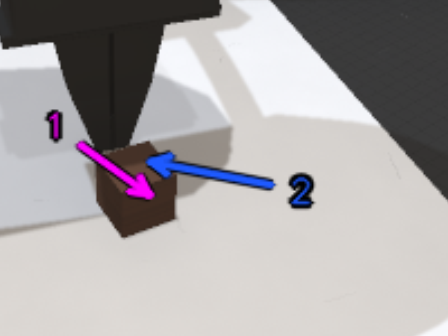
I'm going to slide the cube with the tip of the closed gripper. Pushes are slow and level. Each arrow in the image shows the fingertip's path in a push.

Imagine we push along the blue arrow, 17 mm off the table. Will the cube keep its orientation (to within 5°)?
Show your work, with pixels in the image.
The push goes from [270, 184] to [151, 161].
In the image, it goes mostly left.
The center of mass is at [135, 188]. Projected to the push's height, it's at [135, 179].
The push's line passes above the center of mass.
Pushing left, above the center of mass, turns it counterclockwise.
Answer: No.
